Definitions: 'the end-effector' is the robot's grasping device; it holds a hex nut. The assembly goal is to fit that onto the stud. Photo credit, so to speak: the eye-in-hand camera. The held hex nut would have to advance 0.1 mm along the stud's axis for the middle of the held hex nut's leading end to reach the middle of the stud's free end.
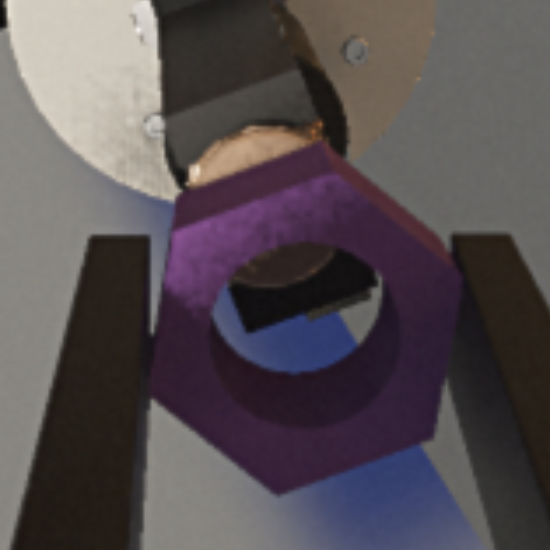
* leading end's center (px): (294, 288)
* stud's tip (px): (269, 210)
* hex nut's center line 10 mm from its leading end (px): (302, 322)
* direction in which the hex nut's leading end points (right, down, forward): [-0.02, -0.10, 0.99]
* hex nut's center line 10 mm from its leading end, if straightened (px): (302, 322)
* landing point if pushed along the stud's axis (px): (294, 288)
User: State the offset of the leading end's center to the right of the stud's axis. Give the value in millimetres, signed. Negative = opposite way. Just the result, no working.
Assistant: 1
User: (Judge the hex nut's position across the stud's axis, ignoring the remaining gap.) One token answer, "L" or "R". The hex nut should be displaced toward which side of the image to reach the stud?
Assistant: L
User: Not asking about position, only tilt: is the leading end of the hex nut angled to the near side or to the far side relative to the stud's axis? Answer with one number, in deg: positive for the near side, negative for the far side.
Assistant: 0
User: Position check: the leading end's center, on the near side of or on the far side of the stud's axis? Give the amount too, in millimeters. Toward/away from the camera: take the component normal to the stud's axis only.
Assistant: 8 mm to the far side
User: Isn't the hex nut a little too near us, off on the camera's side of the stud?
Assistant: No
